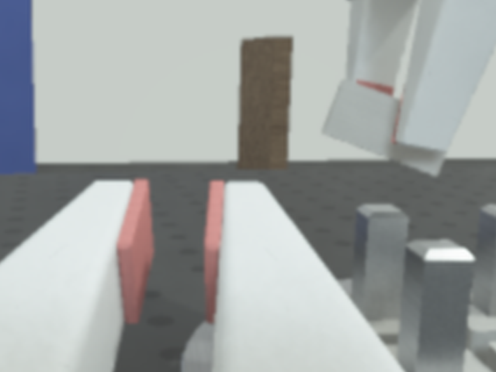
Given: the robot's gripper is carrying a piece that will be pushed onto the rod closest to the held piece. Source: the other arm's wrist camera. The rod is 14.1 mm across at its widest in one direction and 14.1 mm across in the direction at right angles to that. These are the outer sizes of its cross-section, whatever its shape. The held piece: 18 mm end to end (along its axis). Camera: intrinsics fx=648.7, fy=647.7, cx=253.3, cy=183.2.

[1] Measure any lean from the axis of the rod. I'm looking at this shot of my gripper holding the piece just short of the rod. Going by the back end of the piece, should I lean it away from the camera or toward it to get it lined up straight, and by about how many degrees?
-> Toward the camera, 6.3°
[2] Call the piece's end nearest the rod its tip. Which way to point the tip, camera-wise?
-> Away from the camera.
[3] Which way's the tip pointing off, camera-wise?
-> Toward the camera.
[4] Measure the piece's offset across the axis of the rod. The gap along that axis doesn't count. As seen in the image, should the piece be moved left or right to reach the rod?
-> Right
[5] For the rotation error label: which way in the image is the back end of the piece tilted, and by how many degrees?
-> Right, 17.6°
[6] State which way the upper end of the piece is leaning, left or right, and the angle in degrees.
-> Right, 17.6 degrees
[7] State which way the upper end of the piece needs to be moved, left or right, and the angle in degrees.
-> Left, 17.6 degrees
